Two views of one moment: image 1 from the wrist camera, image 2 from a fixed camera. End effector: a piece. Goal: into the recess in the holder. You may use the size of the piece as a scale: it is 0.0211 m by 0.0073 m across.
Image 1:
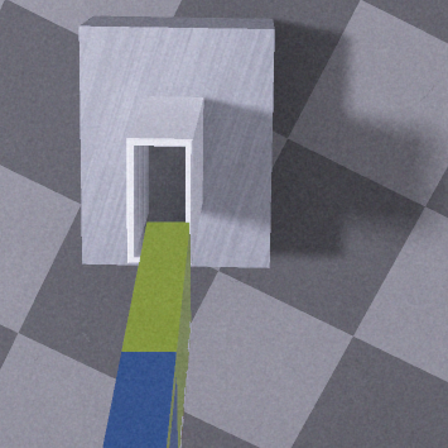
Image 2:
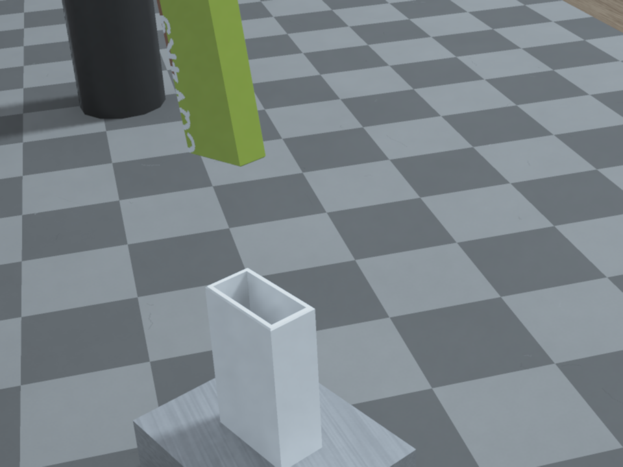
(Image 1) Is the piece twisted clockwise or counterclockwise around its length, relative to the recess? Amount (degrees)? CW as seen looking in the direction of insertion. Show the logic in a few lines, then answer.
Across its leading end, its midline runs from (148, 276) to (190, 276)
Matched to the recess, that would run from (148, 276) to (190, 276)
So it's rolled about 0°
=> 0°
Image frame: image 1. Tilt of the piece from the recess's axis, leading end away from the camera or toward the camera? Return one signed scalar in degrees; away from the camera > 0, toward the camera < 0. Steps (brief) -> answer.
Leading end at (169, 276)
30 mm back along its center line: (155, 384)
If it were straight, that would be at (151, 357)
The difference has a component of 27.2 px away from the camera
At about 6.55 px/mm, that's 27.2 / 6.55 = 4.2 mm
Its back end leans asin(4.2 / 30) = 8° that way, so its leading end points toward the camera
=> -8
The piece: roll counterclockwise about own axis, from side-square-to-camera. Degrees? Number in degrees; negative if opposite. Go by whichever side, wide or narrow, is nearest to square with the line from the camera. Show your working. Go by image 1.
Across its leading end, its midline runs from (148, 276) to (190, 276)
Square to the camera, that would run from (148, 273) to (190, 279)
So it's rolled about 8° counterclockwise
=> 8
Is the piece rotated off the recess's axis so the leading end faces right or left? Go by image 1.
left
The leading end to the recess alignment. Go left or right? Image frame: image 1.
left
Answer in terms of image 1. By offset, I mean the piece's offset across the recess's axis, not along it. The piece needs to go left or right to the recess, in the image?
Left
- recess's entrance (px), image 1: (159, 202)
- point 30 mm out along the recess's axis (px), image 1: (144, 252)
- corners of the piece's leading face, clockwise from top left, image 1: (147, 221), (190, 221), (191, 329), (149, 329)
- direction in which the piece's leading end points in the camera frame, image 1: [0.01, -0.31, 0.95]
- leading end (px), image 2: (226, 155)
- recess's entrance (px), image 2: (258, 296)
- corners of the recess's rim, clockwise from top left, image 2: (212, 286), (246, 270), (306, 307), (271, 325)
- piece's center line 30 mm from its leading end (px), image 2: (201, 27)
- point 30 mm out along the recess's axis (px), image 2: (249, 192)
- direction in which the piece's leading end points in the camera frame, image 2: [0.15, 0.91, 0.38]
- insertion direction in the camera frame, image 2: [0.05, 0.88, 0.48]
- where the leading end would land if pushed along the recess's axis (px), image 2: (240, 305)
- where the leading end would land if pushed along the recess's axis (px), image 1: (185, 202)
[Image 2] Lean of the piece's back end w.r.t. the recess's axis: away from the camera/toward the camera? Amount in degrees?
away, 6°
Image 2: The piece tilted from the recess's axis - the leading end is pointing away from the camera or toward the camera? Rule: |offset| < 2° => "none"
toward
